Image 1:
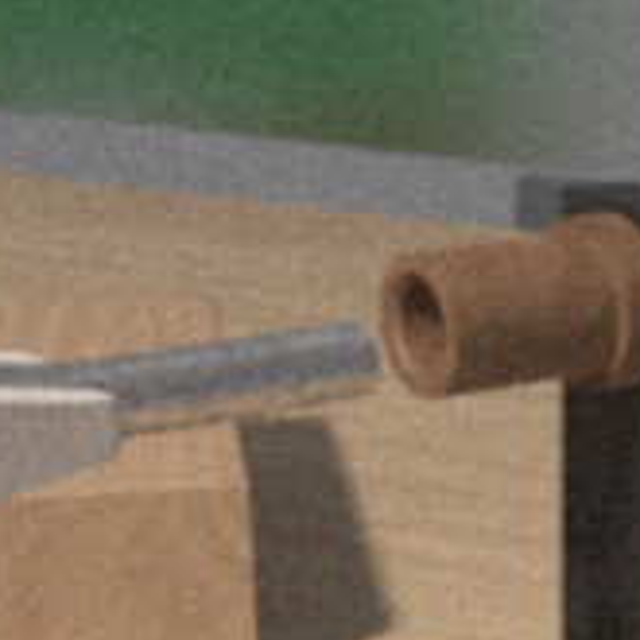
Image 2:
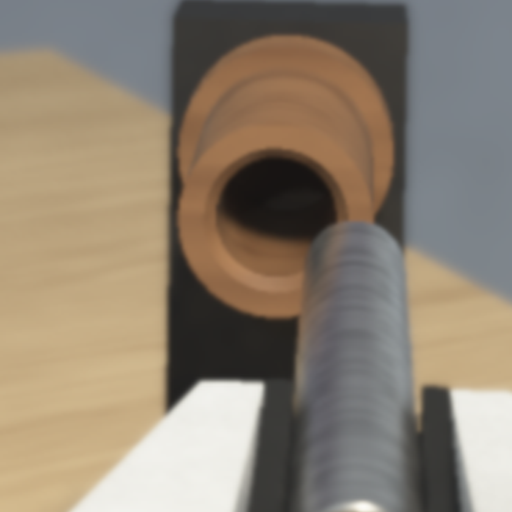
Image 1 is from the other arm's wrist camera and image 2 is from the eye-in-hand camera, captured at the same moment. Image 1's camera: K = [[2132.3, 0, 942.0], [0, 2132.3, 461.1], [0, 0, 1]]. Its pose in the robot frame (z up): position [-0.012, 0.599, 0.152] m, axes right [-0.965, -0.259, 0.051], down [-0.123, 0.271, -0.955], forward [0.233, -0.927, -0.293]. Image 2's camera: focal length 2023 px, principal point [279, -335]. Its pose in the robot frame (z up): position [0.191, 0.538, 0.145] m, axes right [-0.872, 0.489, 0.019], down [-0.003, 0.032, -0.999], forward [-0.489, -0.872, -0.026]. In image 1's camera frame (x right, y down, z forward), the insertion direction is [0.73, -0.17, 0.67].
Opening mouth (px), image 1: [416, 326]
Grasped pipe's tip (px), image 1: [361, 359]
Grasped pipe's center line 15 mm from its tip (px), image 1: [230, 379]
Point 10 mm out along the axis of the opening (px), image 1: [336, 337]
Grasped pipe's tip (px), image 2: [354, 271]
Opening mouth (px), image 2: [275, 220]
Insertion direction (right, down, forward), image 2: [0.04, -0.03, 1.00]
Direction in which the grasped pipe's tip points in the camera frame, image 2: [0.04, -0.03, 1.00]
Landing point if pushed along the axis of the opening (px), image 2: [355, 231]
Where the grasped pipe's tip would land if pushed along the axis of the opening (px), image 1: [449, 346]

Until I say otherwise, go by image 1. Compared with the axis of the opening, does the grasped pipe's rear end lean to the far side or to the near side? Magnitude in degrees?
0.2° to the near side

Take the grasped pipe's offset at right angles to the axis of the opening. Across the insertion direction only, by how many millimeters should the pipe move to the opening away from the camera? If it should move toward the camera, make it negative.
+6.5 mm

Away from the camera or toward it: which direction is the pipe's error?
Toward the camera.

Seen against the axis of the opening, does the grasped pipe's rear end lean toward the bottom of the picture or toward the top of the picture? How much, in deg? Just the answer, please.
0.6° down

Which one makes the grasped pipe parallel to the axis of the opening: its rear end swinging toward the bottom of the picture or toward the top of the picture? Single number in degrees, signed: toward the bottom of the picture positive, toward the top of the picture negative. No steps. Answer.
-0.6
